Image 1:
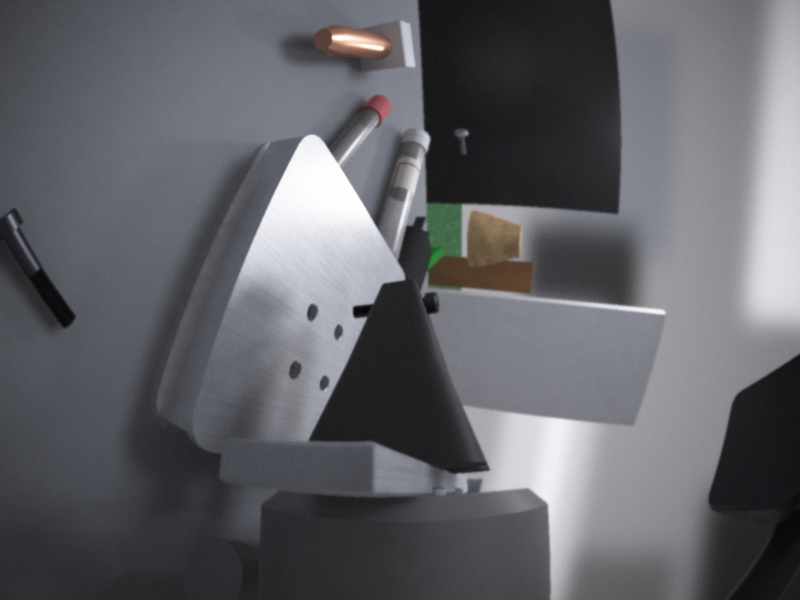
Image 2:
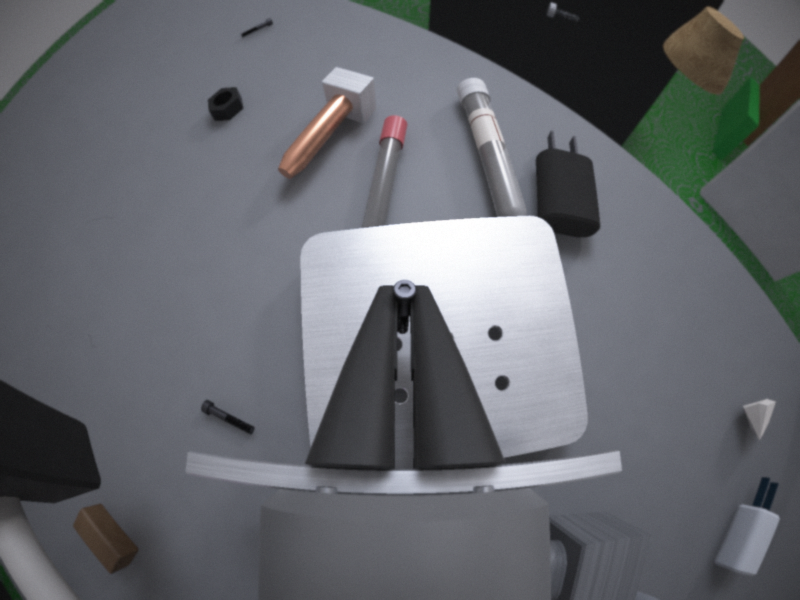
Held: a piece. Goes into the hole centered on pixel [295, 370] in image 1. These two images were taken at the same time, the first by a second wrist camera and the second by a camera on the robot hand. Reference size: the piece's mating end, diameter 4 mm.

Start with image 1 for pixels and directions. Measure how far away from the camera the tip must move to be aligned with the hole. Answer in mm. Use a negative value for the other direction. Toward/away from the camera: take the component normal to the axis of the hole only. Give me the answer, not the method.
-8
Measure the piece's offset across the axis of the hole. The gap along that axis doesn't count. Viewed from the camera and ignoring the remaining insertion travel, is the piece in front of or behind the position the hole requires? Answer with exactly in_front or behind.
behind
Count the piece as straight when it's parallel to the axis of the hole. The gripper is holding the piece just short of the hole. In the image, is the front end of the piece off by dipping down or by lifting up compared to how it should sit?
down
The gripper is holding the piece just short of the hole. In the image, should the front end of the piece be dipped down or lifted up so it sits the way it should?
up
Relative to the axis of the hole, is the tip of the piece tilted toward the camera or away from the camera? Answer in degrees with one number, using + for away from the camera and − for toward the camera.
-6
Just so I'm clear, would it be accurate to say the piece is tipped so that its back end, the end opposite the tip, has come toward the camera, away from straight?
No
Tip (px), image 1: [354, 312]
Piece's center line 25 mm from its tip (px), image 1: [437, 302]
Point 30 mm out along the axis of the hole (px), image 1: [389, 391]
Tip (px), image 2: [402, 329]
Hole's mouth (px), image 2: [400, 395]
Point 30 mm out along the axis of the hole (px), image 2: [399, 395]
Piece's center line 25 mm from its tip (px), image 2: [404, 288]
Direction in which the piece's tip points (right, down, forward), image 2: [-0.02, 0.50, 0.87]
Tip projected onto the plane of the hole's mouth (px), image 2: [402, 335]
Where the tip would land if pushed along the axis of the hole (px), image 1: [319, 307]
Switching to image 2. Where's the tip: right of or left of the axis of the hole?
Right
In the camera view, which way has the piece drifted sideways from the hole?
To the right
